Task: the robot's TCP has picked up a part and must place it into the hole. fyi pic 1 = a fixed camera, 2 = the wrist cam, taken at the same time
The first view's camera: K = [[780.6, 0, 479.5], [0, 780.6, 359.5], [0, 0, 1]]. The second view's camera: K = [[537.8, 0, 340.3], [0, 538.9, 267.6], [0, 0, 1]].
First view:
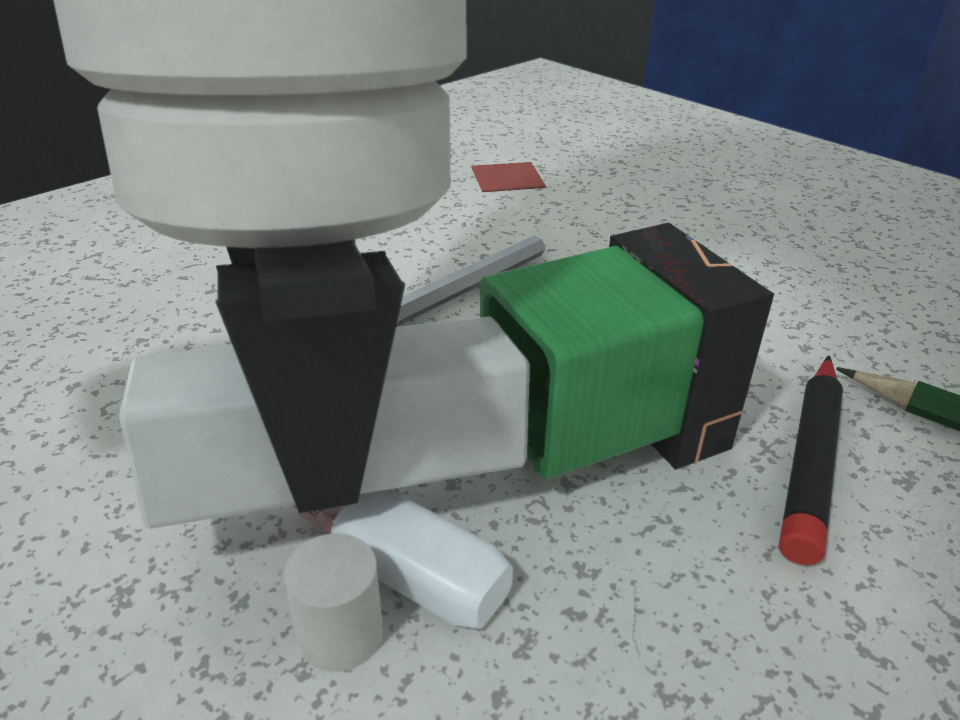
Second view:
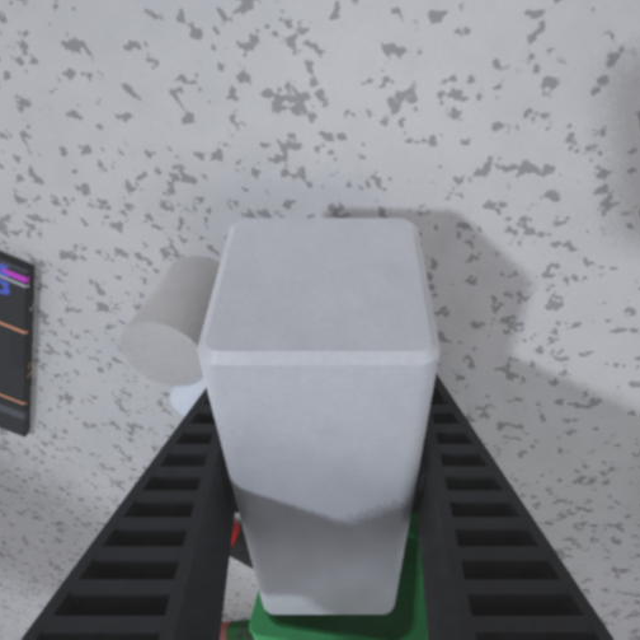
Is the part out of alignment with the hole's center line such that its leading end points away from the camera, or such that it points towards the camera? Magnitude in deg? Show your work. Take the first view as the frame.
If it were straight, the part would be seen about 68° from end-on
It's seen about 73° from end-on
Its rear end leans 73 - 68 = 5° away from the camera, so its leading end points towards the camera
Answer: Towards, 5°
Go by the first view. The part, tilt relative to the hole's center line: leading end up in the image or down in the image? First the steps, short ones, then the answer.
Leading end at (509, 388)
50 mm back along its center line: (311, 416)
If it were straight, that would be at (319, 445)
The difference has a component of 29.7 px up in the image
At about 4.23 px/mm, that's 29.7 / 4.23 = 7.0 mm
Its rear end leans asin(7.0 / 50) = 8° that way, so its leading end points down in the image
Answer: Down
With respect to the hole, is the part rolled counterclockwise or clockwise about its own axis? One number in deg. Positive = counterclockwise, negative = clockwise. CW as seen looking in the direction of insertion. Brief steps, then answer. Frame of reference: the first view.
Across its leading end, its midline runs from (508, 435) to (510, 339)
Matched to the hole, that would run from (505, 430) to (513, 343)
So it's rolled about 10° counterclockwise
Answer: 10
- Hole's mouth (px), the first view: (512, 377)
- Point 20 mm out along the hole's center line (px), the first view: (442, 397)
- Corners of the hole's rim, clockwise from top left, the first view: (485, 290), (549, 360), (541, 466), (483, 391)
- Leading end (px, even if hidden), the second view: (329, 546)
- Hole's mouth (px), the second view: (348, 553)
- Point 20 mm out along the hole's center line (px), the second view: (335, 510)
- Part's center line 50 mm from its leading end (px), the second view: (326, 431)
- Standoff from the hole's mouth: 3.1 mm
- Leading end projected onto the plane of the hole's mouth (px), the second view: (331, 552)
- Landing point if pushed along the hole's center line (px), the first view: (520, 385)
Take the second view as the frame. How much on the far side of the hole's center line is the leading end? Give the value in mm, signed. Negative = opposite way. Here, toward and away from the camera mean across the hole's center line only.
1.7
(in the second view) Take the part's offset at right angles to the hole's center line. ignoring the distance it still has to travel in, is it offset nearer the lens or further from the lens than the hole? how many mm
further from the lens, 1.7 mm
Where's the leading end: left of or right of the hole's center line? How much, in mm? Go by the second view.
Left, 3.8 mm
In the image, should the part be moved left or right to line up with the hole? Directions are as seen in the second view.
Right
